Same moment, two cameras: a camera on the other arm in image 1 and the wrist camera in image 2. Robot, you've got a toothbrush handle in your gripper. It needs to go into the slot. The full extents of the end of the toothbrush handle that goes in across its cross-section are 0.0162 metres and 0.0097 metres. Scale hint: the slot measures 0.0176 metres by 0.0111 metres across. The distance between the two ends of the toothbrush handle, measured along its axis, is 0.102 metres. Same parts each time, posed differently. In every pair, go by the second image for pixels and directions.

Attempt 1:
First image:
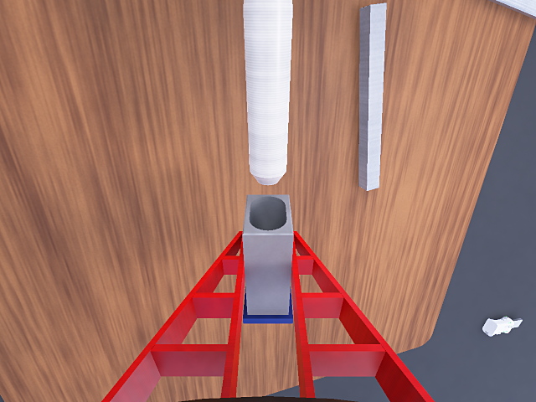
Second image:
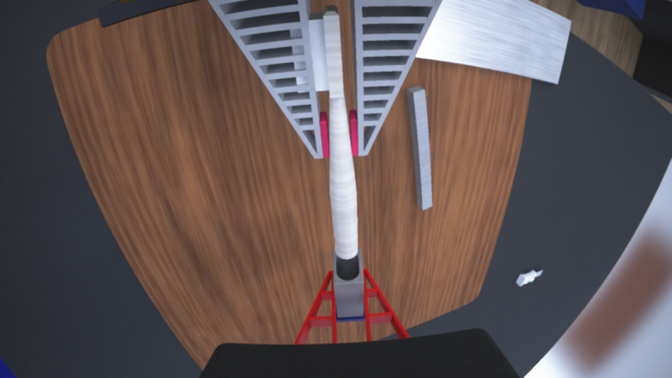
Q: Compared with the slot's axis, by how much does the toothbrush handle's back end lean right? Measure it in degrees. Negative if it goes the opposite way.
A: 0
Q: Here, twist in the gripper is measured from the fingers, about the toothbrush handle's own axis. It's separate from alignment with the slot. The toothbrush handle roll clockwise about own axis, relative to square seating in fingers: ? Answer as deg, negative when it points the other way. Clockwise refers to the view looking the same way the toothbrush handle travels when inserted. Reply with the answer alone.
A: 0
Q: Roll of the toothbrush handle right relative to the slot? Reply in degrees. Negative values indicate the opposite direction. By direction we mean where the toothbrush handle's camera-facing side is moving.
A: 0
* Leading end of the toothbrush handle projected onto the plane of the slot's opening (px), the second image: (347, 265)

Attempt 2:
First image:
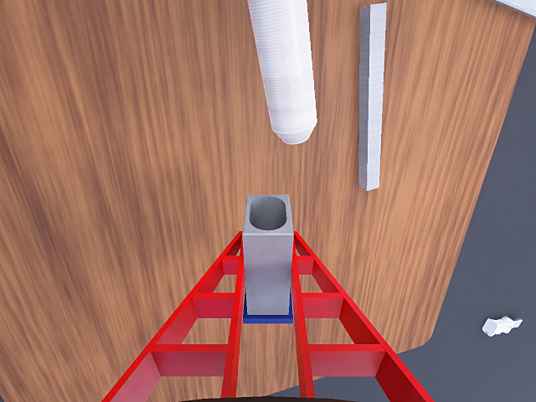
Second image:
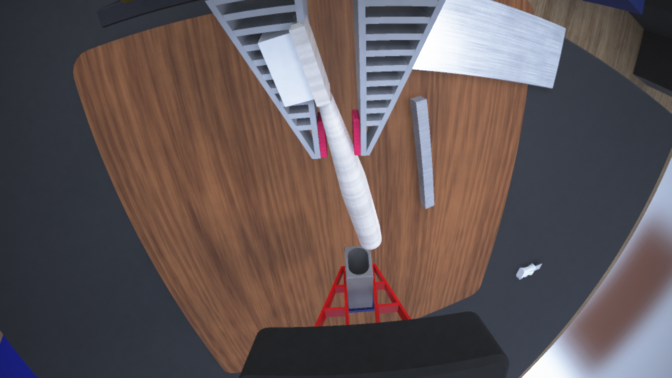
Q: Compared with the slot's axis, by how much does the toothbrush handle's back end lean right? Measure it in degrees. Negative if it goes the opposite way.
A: -10
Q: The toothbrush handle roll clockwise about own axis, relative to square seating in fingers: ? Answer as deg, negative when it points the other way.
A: 0
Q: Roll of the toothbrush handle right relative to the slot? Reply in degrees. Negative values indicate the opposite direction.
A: 0
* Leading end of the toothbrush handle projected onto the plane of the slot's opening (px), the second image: (371, 271)
